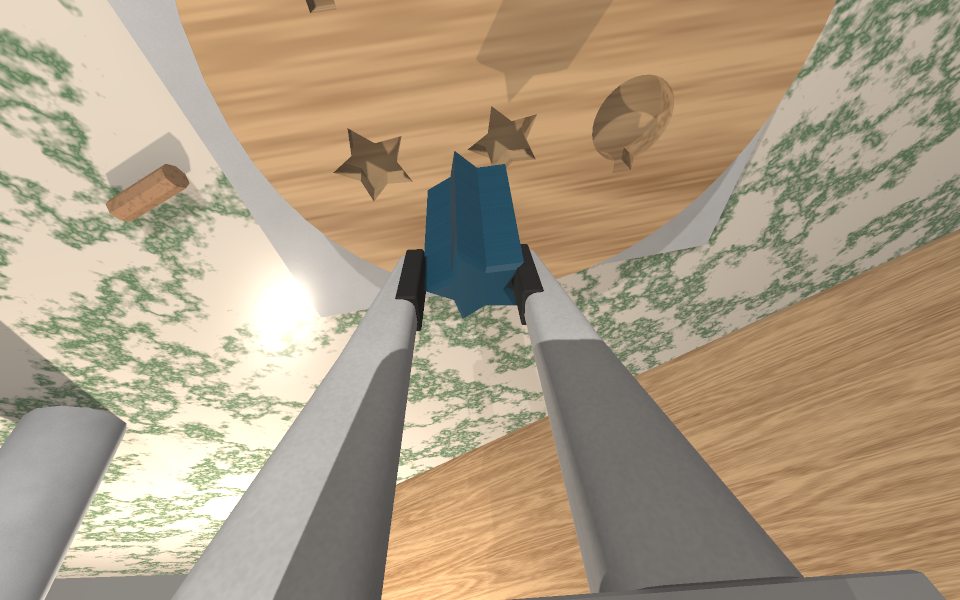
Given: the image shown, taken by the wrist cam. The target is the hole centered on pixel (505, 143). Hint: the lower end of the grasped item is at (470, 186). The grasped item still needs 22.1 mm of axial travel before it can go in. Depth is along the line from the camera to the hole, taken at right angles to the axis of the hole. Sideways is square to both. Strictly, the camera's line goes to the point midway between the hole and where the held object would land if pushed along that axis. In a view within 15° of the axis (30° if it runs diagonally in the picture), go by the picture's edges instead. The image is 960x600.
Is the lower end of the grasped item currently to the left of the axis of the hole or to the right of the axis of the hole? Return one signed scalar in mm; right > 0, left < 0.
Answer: -18.8
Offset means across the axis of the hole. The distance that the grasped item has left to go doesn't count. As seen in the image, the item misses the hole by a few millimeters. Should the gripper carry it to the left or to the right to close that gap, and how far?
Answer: To the right, 18.8 mm
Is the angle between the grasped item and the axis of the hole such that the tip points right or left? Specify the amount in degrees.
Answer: right, 7 degrees
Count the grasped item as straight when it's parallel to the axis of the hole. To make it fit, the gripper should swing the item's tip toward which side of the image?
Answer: Left
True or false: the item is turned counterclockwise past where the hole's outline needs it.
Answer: False
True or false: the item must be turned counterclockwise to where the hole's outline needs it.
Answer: True
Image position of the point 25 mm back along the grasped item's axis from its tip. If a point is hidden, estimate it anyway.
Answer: (473, 230)
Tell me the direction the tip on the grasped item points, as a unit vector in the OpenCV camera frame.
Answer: [-0.06, -0.77, 0.63]
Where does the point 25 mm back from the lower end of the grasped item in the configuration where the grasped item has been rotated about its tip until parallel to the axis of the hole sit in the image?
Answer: (481, 226)
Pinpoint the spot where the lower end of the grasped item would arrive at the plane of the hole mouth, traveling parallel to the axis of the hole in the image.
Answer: (461, 158)
